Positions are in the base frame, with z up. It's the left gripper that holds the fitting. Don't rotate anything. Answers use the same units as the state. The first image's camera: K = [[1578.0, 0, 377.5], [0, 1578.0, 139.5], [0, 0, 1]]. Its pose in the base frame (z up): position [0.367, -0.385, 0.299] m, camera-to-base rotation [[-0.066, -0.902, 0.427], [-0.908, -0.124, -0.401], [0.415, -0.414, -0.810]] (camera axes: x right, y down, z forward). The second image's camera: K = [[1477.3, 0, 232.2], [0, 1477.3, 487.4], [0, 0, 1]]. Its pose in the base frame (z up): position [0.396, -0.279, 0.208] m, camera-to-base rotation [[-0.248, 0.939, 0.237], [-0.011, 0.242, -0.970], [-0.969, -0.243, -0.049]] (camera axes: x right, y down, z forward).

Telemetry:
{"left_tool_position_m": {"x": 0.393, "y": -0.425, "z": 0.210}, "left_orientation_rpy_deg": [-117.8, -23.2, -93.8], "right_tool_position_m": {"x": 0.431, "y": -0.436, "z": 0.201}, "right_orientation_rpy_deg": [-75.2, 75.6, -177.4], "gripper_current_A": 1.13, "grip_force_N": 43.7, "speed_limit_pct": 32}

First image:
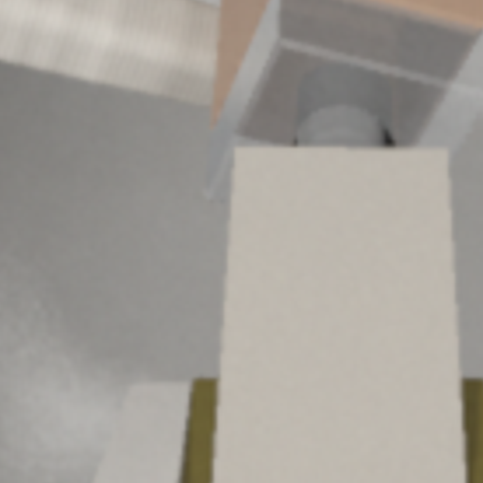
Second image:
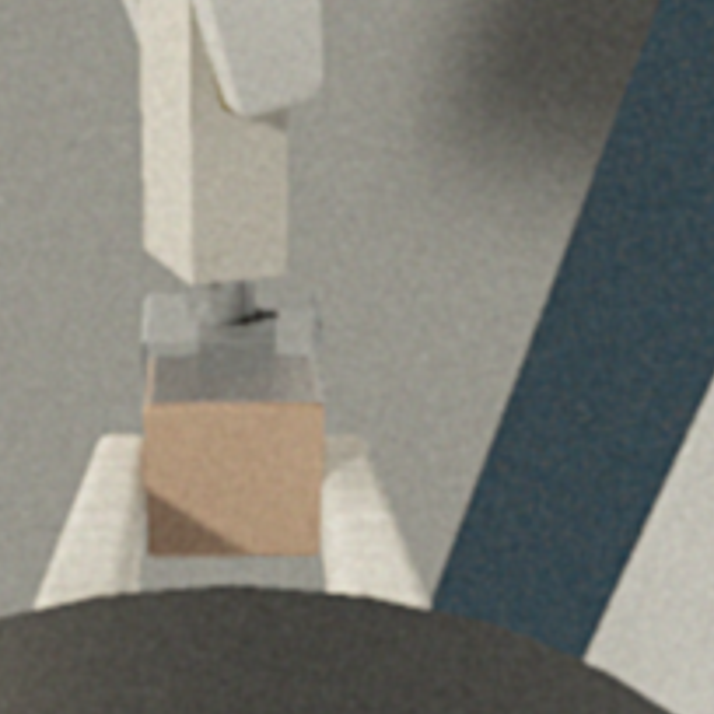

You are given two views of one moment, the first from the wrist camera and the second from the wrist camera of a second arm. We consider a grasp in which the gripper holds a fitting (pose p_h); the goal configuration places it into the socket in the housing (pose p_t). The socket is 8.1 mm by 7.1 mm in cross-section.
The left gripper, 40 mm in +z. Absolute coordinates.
{"x": 0.393, "y": -0.425, "z": 0.250}
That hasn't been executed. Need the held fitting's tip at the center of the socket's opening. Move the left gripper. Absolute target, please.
{"x": 0.393, "y": -0.426, "z": 0.208}
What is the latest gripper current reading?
1.13 A
